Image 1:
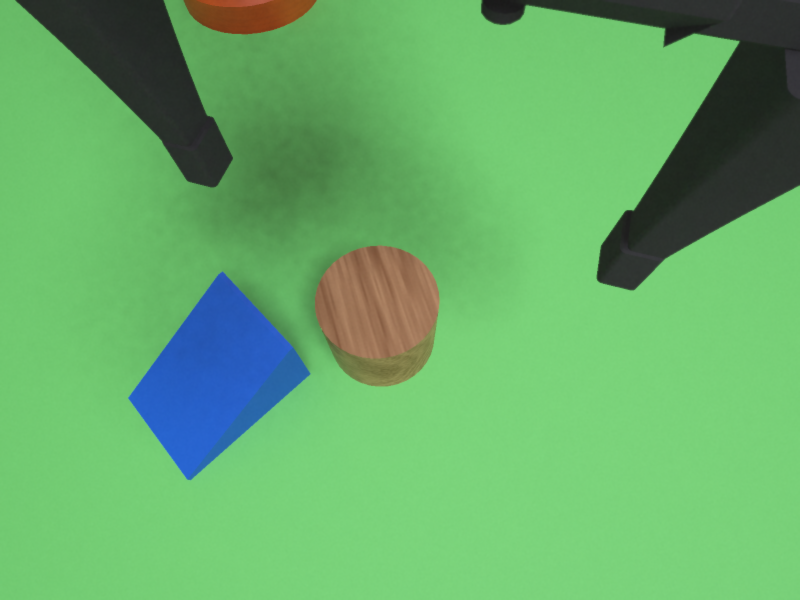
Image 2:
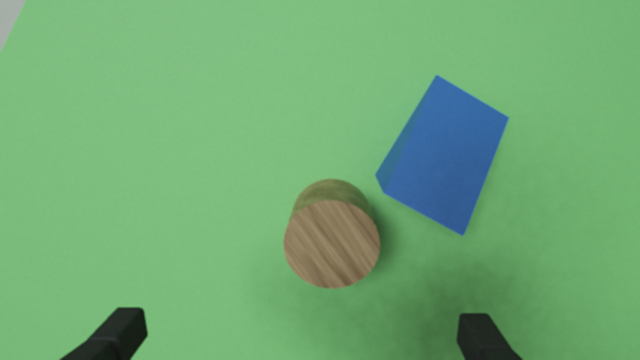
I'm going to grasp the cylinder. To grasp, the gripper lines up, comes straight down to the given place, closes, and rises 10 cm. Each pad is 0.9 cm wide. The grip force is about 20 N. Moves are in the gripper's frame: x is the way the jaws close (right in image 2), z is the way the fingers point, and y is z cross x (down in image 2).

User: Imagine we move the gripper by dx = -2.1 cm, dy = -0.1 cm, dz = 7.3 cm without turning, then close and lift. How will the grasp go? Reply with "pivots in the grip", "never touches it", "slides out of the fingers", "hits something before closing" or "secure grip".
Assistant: hits something before closing

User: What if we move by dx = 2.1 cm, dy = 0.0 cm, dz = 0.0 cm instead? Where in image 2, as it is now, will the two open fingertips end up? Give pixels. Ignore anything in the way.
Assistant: [212, 323] and [527, 328]
